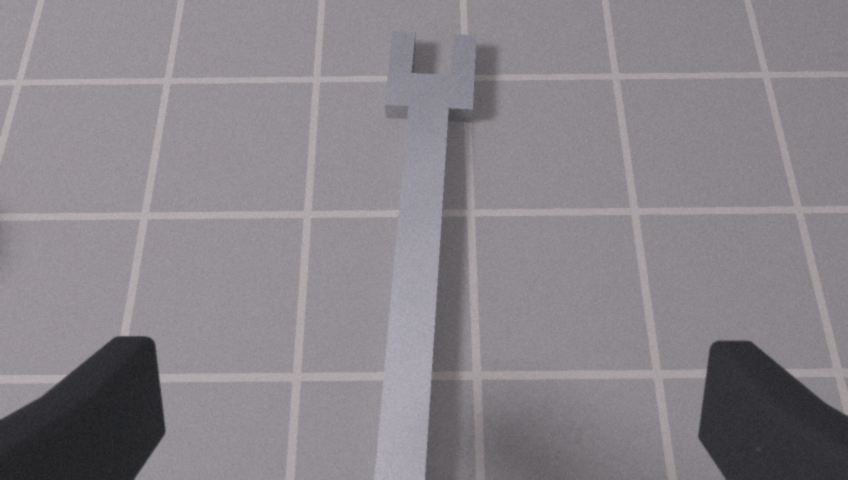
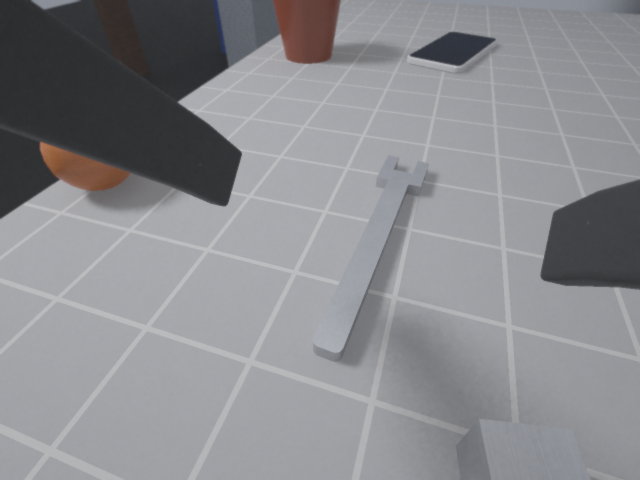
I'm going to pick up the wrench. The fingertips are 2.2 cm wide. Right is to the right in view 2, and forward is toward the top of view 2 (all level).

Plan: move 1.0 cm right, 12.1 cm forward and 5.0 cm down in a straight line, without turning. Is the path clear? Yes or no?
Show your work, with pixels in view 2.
Path of the gripper's tip: (374, 207) to (362, 153)
Height above the table: 6.6 cm to 1.7 cm
Nothing is in the way.
Answer: Yes
